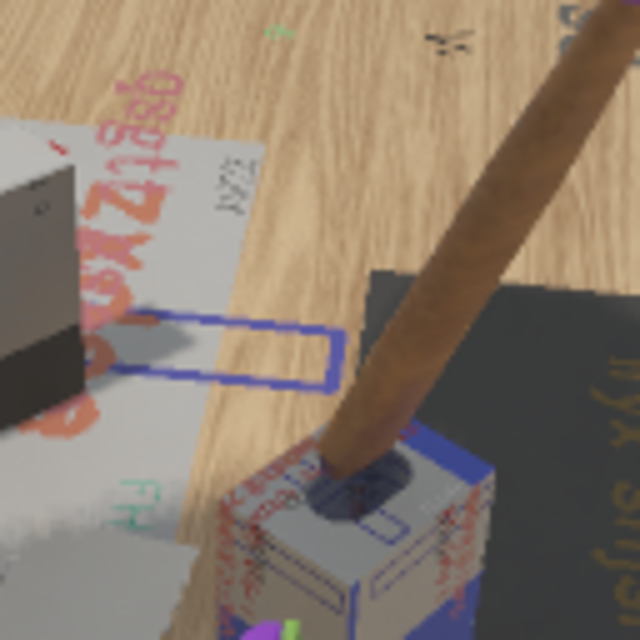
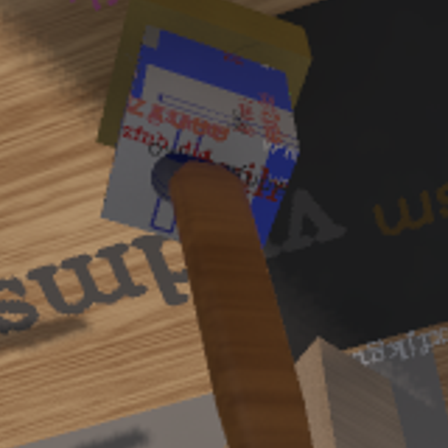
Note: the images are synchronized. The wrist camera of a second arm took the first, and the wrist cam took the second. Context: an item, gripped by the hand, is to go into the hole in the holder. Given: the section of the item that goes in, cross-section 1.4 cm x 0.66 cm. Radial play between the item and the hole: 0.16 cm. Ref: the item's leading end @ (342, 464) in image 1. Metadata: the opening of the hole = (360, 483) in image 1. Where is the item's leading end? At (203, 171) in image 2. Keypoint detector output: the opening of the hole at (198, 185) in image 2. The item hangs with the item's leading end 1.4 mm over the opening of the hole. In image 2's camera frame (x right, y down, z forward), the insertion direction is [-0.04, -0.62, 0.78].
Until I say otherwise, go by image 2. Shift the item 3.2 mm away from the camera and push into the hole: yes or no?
No. Tilt the item's back end 11° left and 20° towards the camera, pivoting on its leading end. Then make that move, and push it straight in.
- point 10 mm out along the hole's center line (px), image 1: (364, 428)
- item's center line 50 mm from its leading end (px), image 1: (519, 183)
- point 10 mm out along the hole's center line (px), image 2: (197, 208)
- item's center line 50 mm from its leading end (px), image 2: (259, 399)
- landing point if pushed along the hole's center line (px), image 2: (203, 168)
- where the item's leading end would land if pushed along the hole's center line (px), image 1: (341, 472)
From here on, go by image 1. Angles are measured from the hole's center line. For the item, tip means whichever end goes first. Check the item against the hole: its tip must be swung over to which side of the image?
Right
